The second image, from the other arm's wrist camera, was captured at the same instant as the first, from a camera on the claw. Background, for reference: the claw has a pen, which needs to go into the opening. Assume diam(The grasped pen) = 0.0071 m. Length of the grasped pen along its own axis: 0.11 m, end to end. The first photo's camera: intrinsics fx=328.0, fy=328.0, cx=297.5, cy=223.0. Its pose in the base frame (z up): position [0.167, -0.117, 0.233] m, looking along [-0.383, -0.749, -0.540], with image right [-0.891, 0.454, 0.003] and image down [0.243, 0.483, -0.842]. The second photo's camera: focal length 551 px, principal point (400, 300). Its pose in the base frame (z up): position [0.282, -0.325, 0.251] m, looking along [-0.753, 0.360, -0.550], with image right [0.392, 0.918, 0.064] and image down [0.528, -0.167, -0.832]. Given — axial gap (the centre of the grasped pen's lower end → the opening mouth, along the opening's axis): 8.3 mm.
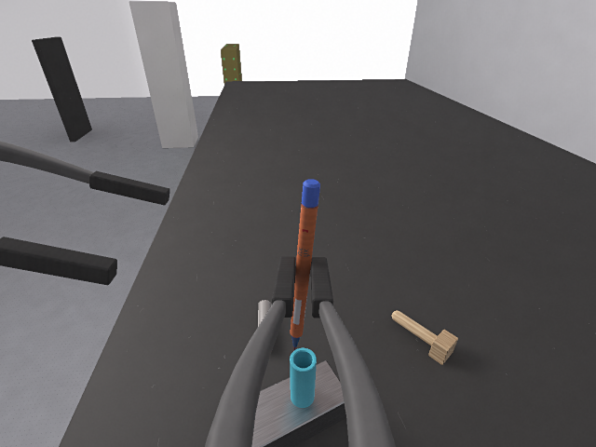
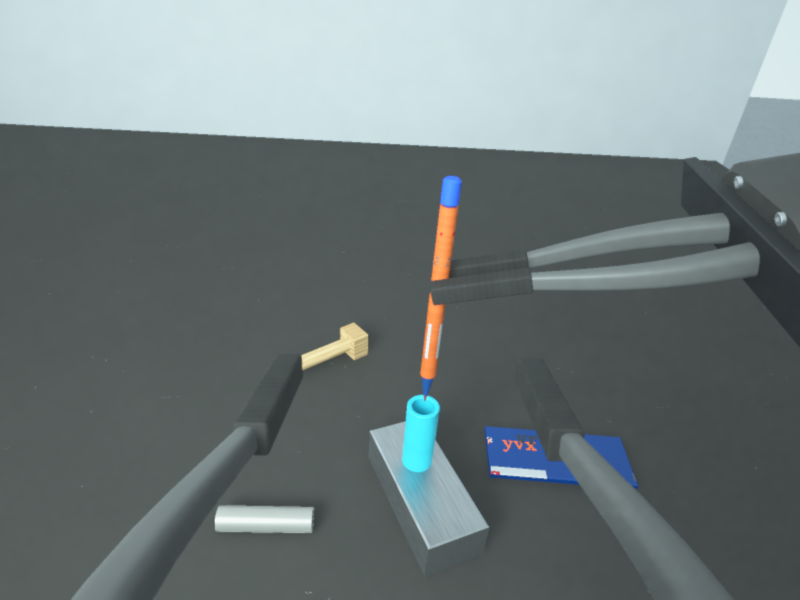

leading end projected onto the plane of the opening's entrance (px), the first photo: (294, 358)
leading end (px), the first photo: (294, 350)
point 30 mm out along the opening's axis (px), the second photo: (429, 359)

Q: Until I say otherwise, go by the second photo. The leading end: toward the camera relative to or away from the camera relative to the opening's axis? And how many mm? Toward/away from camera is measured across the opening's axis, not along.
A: toward, 5.1 mm

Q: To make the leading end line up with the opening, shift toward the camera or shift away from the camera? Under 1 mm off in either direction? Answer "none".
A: away
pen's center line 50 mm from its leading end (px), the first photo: (301, 288)
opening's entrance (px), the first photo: (303, 359)
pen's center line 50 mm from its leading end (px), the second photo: (435, 311)
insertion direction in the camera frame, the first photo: [0.00, 0.84, 0.54]
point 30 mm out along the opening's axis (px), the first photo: (303, 325)
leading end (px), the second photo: (424, 400)

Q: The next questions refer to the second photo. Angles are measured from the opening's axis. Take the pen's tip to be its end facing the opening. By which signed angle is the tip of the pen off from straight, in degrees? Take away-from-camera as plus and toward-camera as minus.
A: -4°

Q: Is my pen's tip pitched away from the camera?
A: No.
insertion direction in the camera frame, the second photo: [-0.06, 0.83, 0.55]
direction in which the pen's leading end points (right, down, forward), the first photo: [-0.07, 0.84, 0.54]
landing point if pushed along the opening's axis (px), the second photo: (423, 413)
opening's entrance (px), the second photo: (423, 405)
